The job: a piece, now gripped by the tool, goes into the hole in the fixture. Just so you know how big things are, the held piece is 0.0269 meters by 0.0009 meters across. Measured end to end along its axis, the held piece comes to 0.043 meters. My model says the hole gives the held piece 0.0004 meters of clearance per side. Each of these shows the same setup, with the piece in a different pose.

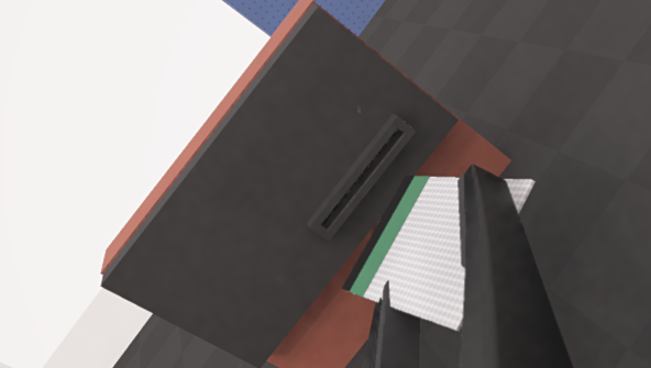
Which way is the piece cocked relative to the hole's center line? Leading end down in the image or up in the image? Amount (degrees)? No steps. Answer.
down, 16 degrees
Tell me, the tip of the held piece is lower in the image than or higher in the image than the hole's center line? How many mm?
lower, 5.9 mm
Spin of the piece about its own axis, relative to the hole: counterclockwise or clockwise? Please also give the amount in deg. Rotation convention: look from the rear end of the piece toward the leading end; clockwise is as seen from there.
0 degrees
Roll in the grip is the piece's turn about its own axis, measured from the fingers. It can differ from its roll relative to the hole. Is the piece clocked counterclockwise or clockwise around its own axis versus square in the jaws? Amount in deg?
clockwise, 17 degrees
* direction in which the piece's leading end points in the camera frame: [-0.52, 0.01, 0.86]
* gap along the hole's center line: 15.6 mm

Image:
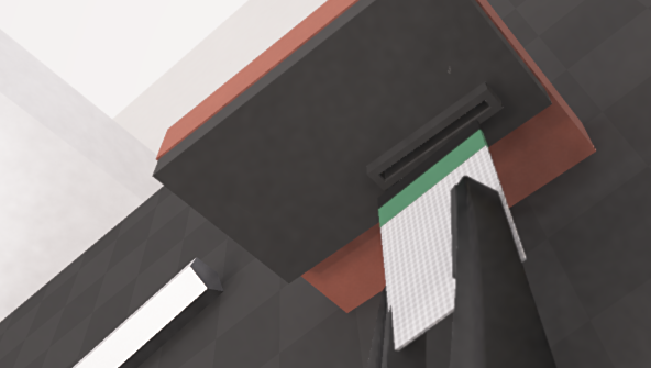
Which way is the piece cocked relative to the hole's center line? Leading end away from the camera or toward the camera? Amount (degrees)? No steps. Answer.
away, 1 degree
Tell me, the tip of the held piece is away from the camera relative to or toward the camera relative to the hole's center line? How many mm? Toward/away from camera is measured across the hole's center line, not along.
away, 1.2 mm
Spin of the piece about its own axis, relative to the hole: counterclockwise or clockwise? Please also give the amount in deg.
counterclockwise, 3 degrees
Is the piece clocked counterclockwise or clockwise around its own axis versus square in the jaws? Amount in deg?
clockwise, 19 degrees
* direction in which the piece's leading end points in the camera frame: [-0.12, -0.53, 0.84]
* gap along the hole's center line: 5.0 mm

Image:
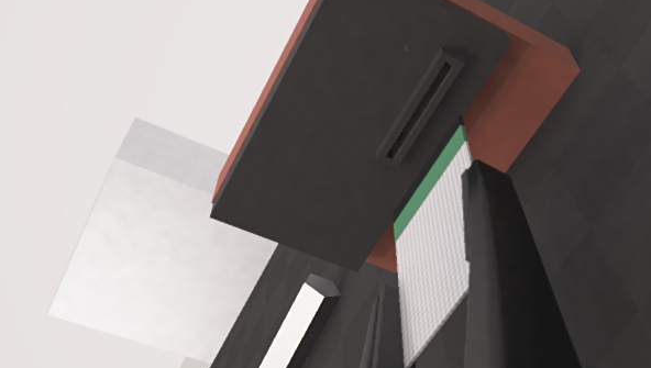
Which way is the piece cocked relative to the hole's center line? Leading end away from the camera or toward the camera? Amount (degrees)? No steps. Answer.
0 degrees
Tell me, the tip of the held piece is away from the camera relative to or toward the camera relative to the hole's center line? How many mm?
0.0 mm
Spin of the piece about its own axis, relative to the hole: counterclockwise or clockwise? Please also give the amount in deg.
0 degrees
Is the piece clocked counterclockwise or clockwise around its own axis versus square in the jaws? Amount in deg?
0 degrees
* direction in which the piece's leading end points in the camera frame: [-0.09, -0.54, 0.84]
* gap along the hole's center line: 22.3 mm
